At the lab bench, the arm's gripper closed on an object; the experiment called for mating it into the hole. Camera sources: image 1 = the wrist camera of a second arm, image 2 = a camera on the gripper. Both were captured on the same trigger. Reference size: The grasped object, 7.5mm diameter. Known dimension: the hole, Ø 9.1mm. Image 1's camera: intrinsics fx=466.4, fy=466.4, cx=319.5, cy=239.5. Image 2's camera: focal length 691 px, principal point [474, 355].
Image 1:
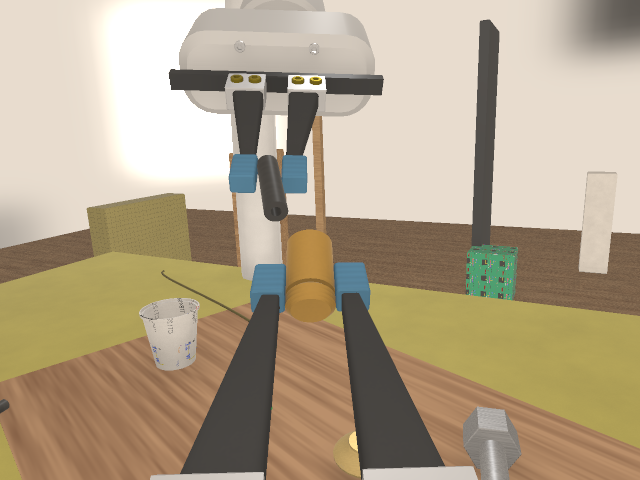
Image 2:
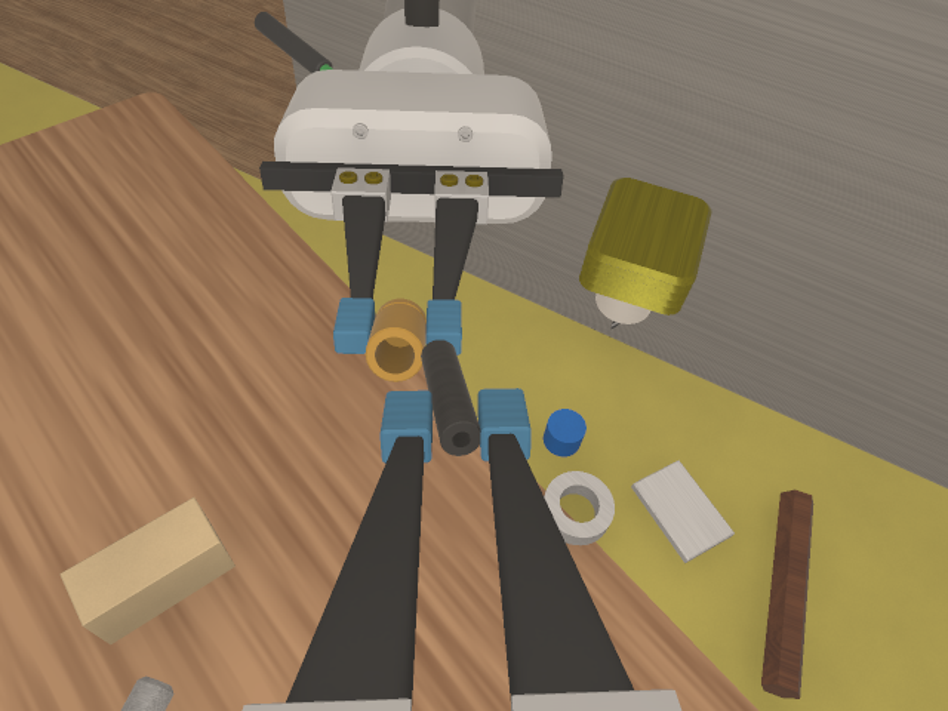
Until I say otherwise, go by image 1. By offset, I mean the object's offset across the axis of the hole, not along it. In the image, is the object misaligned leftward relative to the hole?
Yes
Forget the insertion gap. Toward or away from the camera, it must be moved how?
Away from the camera
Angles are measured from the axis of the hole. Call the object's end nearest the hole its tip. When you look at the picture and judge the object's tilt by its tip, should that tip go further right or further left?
The tip should go further left.
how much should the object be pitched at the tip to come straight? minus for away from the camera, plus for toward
-8°
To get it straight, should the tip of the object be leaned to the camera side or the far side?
Lean it 8° to the far side.
